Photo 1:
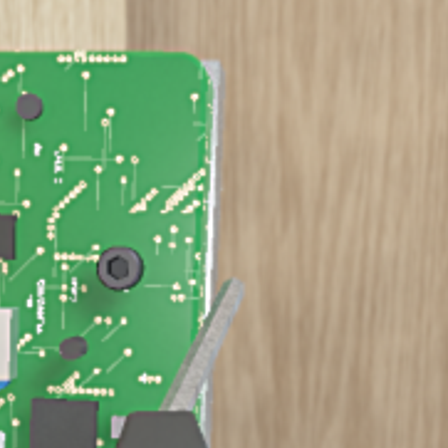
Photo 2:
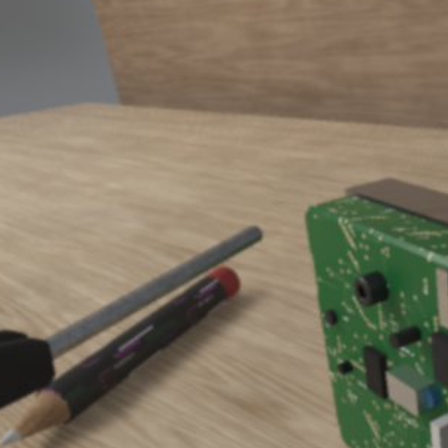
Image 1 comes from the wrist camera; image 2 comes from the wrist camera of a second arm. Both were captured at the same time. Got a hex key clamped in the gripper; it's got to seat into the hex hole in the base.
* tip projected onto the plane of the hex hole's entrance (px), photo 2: [354, 205]
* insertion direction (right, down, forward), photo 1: [0.16, -0.06, 0.99]
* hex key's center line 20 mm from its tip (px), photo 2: [169, 282]
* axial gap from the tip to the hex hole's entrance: 20 mm
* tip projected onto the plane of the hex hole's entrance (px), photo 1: [243, 285]
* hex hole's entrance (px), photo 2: [361, 292]
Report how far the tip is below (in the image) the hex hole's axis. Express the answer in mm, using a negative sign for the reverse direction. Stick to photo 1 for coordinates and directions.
2
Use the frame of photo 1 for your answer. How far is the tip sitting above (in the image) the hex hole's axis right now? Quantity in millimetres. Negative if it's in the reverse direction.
-2
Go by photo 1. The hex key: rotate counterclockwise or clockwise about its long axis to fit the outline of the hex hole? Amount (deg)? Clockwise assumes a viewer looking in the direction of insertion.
Hard to tell from this view: probably between 9° clockwise and 19° counterclockwise. A closer look or another angle would help.
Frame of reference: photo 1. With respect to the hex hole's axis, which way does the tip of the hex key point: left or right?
right
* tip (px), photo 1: [233, 287]
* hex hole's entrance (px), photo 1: [117, 268]
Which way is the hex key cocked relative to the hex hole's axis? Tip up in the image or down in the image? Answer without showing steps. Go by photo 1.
up
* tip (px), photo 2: [257, 232]
